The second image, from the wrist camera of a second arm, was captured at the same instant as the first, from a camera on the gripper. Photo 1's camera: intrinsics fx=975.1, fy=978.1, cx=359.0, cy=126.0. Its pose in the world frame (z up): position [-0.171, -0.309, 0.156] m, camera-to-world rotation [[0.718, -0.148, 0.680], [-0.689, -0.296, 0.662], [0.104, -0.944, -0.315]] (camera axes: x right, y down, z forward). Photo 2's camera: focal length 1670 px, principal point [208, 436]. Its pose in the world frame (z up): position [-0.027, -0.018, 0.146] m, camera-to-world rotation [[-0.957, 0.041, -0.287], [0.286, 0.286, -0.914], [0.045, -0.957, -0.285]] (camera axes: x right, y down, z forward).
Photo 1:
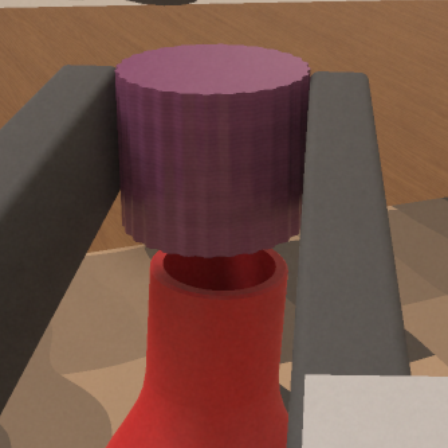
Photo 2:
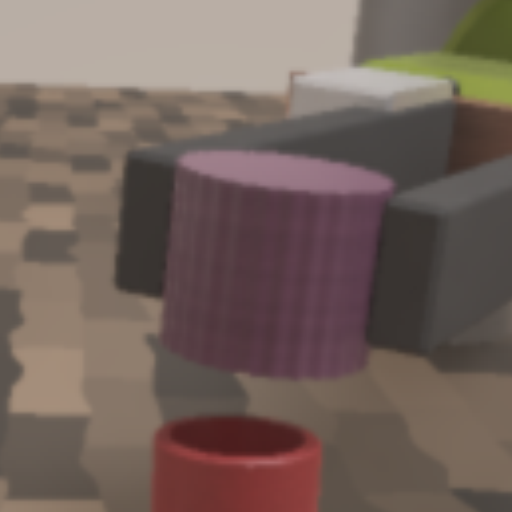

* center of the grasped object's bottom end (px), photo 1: [215, 216]
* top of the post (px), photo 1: [219, 263]
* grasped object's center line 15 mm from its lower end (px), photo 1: [214, 116]
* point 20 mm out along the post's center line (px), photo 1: [228, 138]
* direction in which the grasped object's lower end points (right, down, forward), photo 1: [-0.04, 0.95, 0.32]
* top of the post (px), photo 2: [237, 436]
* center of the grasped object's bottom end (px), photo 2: [264, 348]
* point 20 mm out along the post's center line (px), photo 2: [246, 274]
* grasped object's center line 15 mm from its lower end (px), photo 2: [278, 228]
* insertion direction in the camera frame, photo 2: [-0.04, 0.96, 0.29]
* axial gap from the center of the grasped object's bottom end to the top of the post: 10.0 mm
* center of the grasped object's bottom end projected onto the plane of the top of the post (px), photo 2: [259, 426]
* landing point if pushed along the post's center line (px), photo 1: [211, 280]
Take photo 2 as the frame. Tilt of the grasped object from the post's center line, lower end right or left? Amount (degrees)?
4° left
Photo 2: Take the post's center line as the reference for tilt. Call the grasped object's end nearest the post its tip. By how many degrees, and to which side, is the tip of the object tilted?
4° to the left
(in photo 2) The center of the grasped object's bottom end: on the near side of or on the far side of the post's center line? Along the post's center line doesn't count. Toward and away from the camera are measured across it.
far side
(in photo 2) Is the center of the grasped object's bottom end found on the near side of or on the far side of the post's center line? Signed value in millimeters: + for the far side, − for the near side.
4.8
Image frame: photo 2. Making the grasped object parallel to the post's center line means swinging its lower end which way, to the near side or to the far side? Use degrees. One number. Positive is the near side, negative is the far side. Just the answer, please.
2
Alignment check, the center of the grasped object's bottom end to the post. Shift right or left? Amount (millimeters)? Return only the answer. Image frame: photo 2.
2.7 mm left
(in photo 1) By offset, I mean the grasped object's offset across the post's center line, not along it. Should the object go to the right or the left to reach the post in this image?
The right
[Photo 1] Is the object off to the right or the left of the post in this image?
The left
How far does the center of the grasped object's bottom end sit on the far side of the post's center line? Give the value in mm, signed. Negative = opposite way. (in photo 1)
-5.4
